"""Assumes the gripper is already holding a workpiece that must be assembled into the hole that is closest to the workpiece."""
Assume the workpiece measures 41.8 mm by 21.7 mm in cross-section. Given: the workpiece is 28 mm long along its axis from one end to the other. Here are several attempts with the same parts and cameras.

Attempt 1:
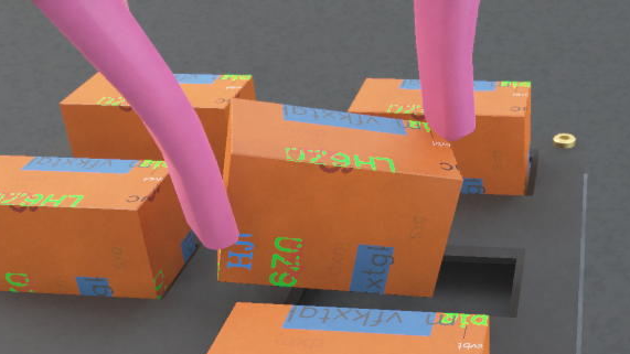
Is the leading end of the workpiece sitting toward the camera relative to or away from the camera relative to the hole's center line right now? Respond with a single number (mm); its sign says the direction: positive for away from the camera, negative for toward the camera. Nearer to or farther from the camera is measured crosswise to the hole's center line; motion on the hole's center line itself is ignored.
-0.2
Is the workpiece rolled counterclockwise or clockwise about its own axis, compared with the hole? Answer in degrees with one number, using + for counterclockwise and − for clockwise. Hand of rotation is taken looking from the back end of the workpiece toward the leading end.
+18
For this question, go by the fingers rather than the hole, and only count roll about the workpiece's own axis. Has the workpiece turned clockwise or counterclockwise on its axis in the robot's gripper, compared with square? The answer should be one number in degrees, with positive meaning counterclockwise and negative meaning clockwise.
-24
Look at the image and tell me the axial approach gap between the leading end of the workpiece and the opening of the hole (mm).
6.0 mm

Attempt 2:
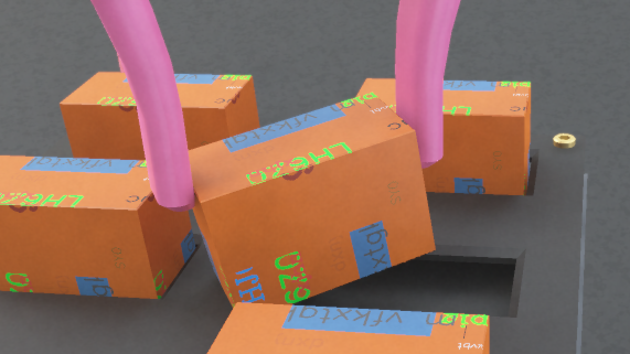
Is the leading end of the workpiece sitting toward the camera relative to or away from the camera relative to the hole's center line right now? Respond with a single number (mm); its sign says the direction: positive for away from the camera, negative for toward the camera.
+3.5
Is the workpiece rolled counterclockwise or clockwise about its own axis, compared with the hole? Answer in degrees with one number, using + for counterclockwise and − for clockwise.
+33
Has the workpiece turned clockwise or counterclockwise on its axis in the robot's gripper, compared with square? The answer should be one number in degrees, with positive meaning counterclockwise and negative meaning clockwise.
0
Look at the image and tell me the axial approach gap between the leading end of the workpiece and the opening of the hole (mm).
3.2 mm

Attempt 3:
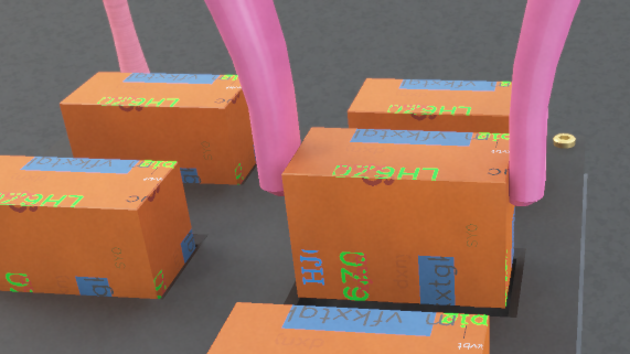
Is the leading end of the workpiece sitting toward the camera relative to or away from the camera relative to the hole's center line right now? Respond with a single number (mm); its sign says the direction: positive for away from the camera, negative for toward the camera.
0.0
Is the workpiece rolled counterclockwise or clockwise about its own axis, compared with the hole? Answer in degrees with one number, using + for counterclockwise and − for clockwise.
0
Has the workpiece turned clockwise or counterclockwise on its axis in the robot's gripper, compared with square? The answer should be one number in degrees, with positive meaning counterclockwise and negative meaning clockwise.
0
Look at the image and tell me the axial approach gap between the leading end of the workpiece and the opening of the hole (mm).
0.2 mm

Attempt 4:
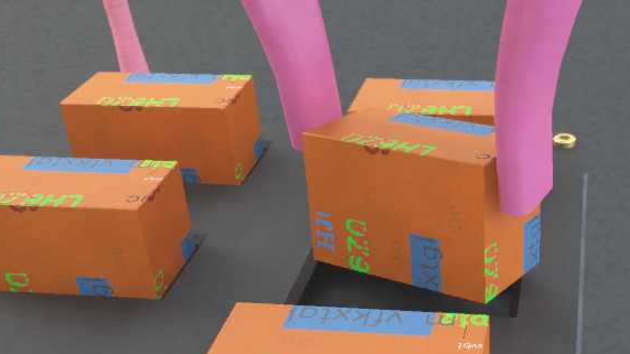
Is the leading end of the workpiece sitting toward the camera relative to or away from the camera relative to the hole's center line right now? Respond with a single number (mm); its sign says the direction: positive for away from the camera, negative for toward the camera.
+1.1
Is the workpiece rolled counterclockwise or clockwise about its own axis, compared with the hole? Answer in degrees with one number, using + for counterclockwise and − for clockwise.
-25
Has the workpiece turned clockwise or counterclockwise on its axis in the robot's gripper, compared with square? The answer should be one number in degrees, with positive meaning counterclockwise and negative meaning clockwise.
-1
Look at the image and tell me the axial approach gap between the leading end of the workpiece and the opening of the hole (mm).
2.5 mm

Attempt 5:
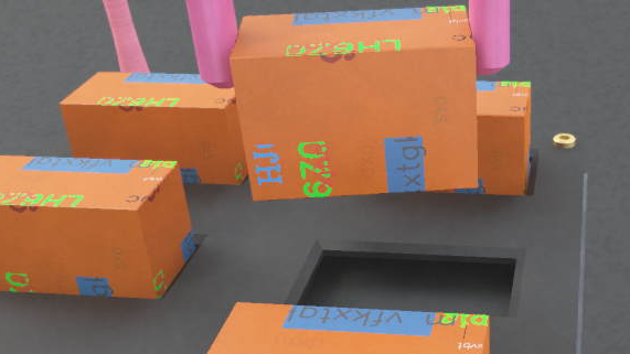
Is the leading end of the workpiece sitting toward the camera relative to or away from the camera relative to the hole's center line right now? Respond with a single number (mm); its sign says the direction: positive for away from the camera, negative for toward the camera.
+1.9
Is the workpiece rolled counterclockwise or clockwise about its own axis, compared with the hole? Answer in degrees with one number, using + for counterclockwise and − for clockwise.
+12
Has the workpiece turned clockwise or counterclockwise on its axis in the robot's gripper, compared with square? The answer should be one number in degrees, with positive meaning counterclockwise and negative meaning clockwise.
0
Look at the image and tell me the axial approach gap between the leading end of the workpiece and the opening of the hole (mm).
24.1 mm

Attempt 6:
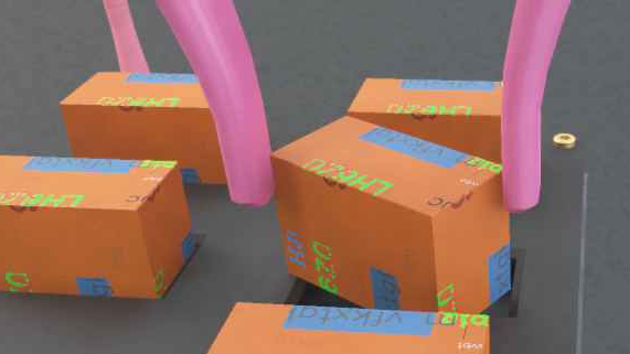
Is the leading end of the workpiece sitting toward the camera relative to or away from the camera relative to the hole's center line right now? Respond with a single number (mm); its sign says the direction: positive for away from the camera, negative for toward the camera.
-2.9
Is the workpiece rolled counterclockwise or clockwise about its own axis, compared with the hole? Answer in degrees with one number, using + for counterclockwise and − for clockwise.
-32
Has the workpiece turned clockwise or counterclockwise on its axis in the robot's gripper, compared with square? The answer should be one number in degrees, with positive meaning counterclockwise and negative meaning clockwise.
-32
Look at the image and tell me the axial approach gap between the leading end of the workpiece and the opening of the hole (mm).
0.6 mm

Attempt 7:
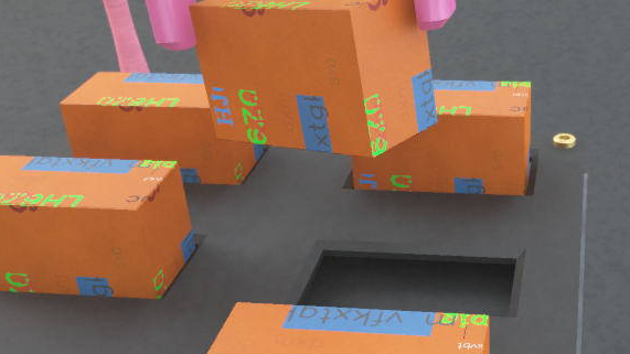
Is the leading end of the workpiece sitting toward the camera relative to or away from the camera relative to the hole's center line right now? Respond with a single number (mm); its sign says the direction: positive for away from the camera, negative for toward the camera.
+17.9
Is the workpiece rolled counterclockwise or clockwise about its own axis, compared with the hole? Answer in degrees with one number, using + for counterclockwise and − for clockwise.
-25
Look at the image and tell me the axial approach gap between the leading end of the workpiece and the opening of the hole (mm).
25.7 mm

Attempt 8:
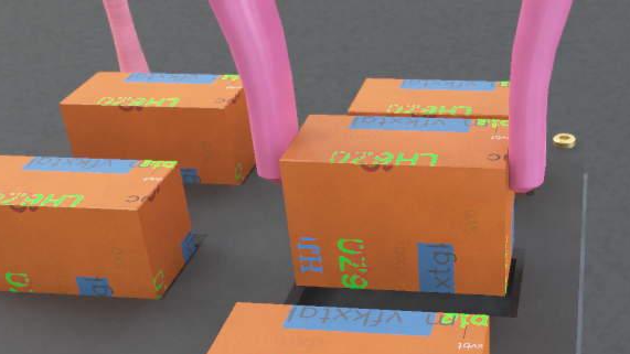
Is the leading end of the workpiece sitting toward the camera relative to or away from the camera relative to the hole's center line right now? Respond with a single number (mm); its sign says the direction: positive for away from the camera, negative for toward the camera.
0.0
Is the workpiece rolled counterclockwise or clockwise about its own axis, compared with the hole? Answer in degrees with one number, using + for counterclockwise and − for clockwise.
0
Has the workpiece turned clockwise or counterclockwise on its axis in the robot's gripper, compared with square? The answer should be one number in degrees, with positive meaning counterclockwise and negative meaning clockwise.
0
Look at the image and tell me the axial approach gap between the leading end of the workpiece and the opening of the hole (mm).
3.1 mm
